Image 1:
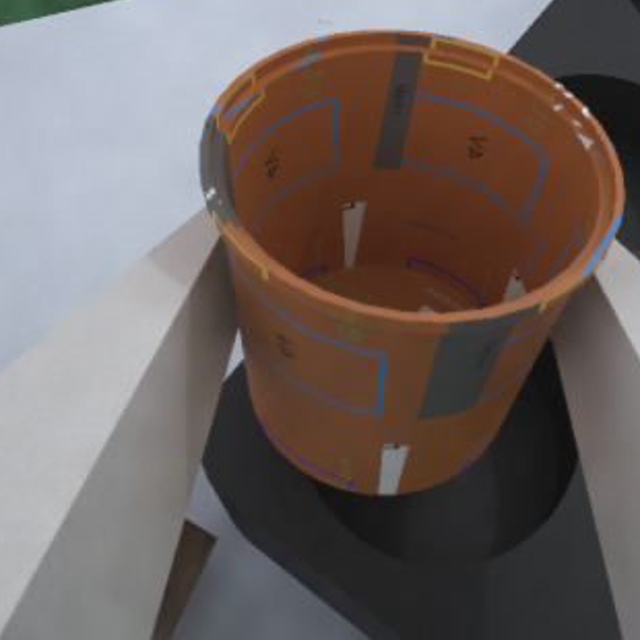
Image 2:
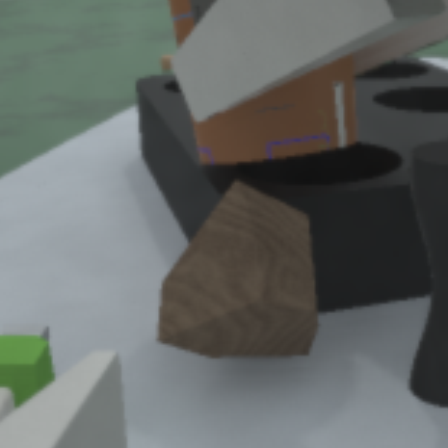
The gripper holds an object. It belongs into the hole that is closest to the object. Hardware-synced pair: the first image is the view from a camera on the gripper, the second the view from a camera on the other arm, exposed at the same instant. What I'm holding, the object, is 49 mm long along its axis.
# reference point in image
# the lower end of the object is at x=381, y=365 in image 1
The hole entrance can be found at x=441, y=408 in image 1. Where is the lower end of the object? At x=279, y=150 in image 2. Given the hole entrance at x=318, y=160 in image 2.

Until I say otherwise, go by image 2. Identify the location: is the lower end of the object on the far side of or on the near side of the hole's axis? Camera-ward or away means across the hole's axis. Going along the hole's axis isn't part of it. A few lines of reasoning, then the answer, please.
Image 2: lower end at x=279, y=150, hole at x=318, y=160
Image 1: lower end at x=381, y=365, hole at x=441, y=408
Let g be the gap along the axis, d the offset away from image 2's camera, and s the offset to the right in image 2
s ≈ -10.8 mm
In image 2 it looks 3.1 mm out along the axis: 0.96 g + 0.26 d + 0.01 s = 3.1
In image 1 it looks 4.3 mm out along the axis: 0.34 g + 0.76 d - 0.55 s = 4.3
Solving: g = 4.5 mm, d = -4.2 mm
=> Near side
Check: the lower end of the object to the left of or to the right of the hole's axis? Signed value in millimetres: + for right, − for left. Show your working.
Lower end at x=279, y=150, hole at x=318, y=160
Gap along the axis ≈ 4.4 mm
Pushed straight in, it lands at x=279, y=166
Its miss has a component of 39.1 px left
Scale that way ≈ 3.63 px/mm
Offset = 39.1 / 3.63 = 10.8 mm
=> -10.8
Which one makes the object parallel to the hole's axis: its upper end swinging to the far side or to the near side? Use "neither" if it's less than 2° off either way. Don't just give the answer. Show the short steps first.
If it were straight, the object would be seen about 75° from end-on
It's seen about 85° from end-on
Its upper end leans 85 - 75 = 10° to the far side, so its lower end points to the near side
=> Near side
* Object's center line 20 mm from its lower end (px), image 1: x=394, y=290
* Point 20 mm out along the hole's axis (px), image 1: x=451, y=361
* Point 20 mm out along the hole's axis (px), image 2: x=317, y=90
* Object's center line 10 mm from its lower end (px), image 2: x=274, y=114
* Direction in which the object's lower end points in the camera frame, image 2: [0.11, 0.96, 0.24]
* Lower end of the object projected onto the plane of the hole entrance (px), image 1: x=381, y=375
